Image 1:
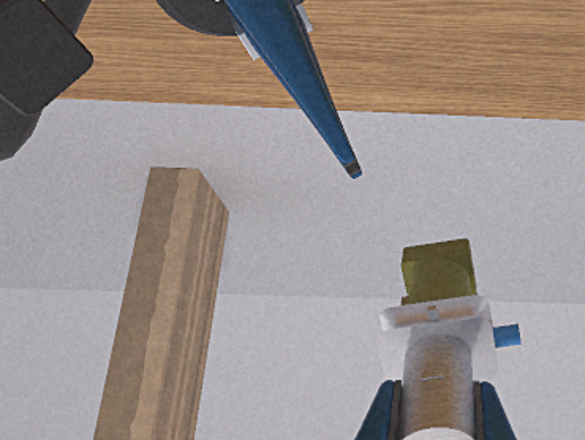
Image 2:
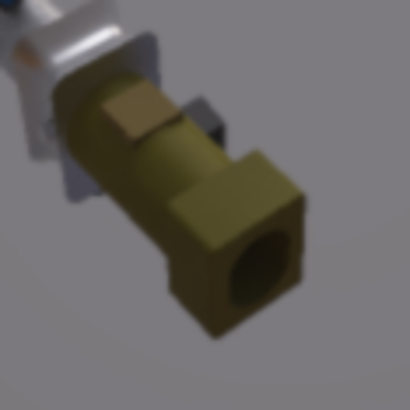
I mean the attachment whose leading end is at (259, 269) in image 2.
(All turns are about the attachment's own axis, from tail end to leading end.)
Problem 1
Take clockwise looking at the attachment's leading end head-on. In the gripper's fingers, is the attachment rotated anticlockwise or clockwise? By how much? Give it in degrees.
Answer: 11° clockwise
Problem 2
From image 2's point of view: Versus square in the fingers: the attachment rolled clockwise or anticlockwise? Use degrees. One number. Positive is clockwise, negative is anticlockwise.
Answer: 11
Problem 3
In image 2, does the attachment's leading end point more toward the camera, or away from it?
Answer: Toward
